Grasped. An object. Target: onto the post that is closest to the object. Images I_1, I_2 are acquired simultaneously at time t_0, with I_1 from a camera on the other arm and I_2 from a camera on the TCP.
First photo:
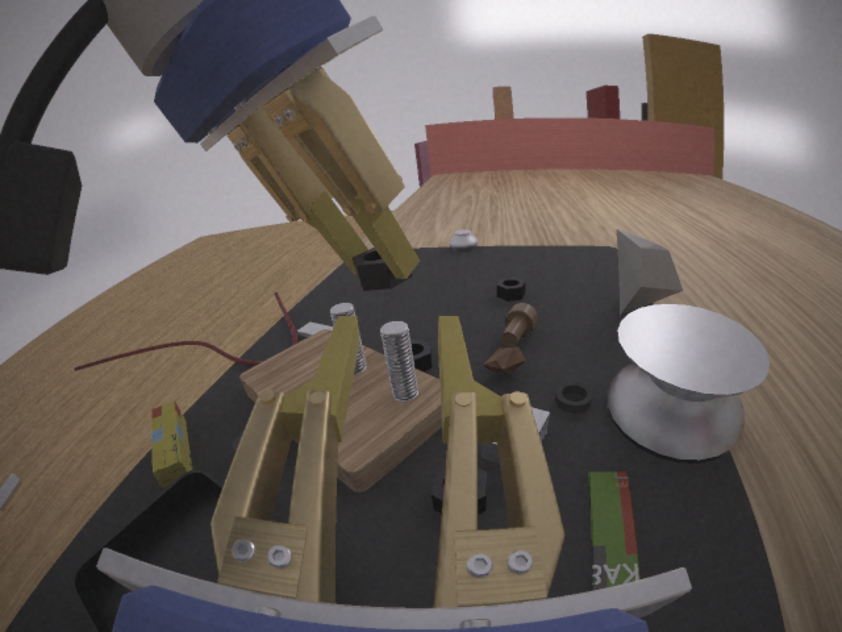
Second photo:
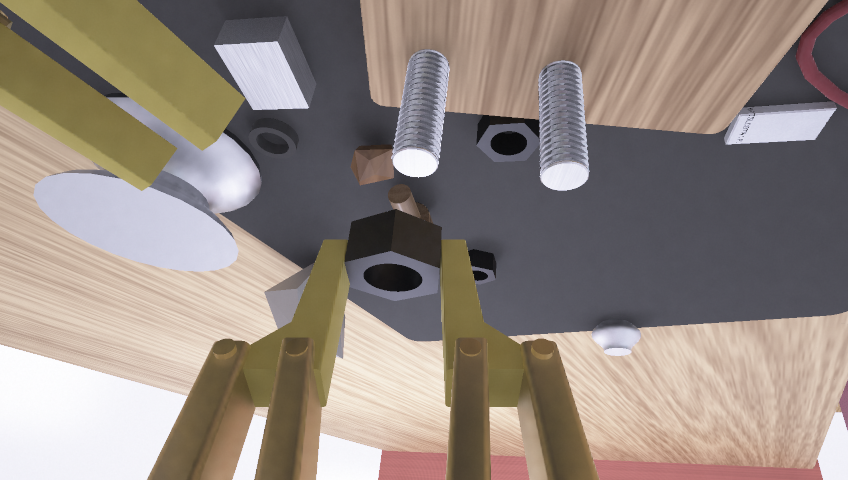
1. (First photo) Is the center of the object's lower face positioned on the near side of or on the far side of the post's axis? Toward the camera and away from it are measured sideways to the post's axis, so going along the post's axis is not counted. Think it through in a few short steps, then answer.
The first photo: leading end at (384, 279), post at (394, 327)
The second photo: leading end at (397, 237), post at (414, 163)
Let g be the gap along the axis, d the offset away from the first photo's camera, and s the offset to the right in the first photo
s ≈ -0.6 mm
In the first photo it looks 24.8 mm out along the axis: 0.88 g + 0.47 d = 24.8
In the second photo it looks -2.0 mm across the axis (right is positive): 0.83 d - 0.56 s = -2.0
Solving: g = 29.7 mm, d = -2.8 mm
Final answer: Near side

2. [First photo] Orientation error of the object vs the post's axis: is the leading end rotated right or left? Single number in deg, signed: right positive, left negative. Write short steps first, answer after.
Leading end at (384, 279)
10 mm back along its center line: (380, 261)
If it were straight, that would be at (381, 260)
The difference has a component of 1.3 px left
At about 2.0 px/mm, that's 1.3 / 2.0 = 0.6 mm
Its back end leans asin(0.6 / 10) = 3° that way, so its leading end points right
Final answer: 3
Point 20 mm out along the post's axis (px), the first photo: (388, 294)
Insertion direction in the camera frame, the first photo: [0.12, 0.88, 0.45]
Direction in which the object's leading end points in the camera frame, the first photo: [0.18, 0.87, 0.46]
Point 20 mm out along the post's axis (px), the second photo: (407, 214)
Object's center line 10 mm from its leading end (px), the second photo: (394, 267)
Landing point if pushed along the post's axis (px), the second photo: (409, 158)
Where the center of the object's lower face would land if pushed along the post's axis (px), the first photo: (393, 330)

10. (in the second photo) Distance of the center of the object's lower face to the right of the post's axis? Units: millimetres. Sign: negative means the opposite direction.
-2.1

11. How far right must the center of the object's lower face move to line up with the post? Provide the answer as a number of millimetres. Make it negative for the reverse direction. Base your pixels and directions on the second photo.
2.1

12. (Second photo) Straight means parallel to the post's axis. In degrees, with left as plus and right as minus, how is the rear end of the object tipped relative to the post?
-2°

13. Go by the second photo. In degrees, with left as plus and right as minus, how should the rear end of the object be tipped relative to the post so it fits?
+2°
